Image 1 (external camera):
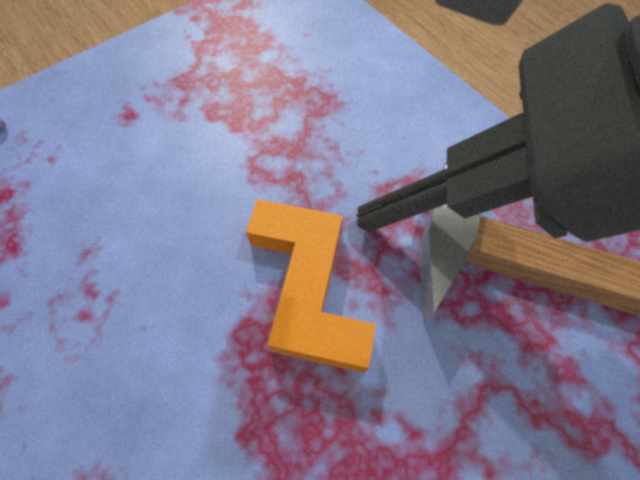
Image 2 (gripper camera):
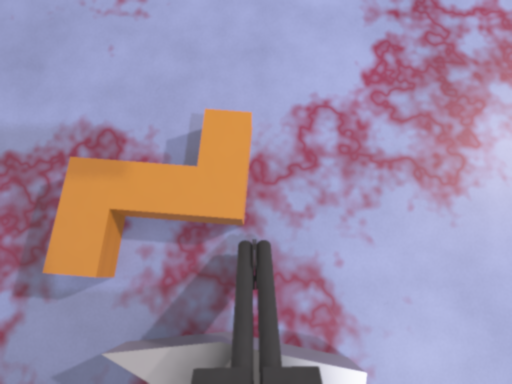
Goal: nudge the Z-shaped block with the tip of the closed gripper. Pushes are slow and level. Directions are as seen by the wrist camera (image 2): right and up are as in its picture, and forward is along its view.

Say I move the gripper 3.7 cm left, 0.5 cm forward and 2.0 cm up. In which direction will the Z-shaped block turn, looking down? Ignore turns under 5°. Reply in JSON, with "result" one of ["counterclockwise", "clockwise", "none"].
{"result": "counterclockwise"}

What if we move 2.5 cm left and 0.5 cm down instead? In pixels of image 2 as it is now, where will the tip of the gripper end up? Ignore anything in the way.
[205, 260]
